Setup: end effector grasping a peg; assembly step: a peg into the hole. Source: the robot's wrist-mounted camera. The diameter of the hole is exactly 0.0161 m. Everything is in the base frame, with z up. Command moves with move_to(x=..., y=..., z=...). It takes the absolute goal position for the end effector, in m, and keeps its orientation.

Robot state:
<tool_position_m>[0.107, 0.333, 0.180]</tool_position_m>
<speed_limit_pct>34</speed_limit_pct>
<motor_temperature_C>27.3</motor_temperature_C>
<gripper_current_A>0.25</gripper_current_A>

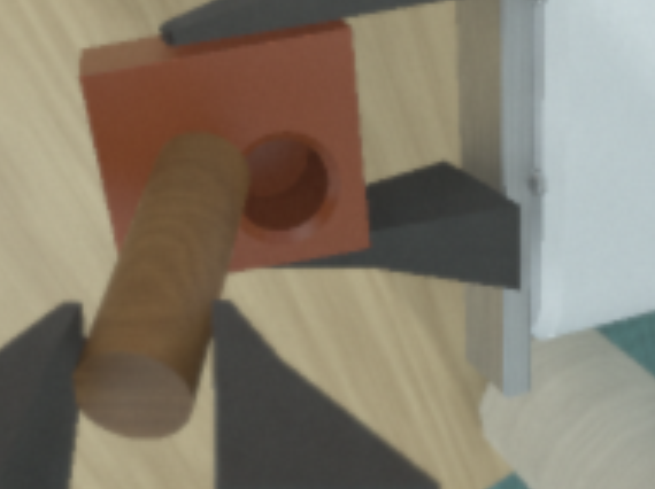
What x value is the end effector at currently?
0.107 m
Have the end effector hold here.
move_to(x=0.107, y=0.333, z=0.180)
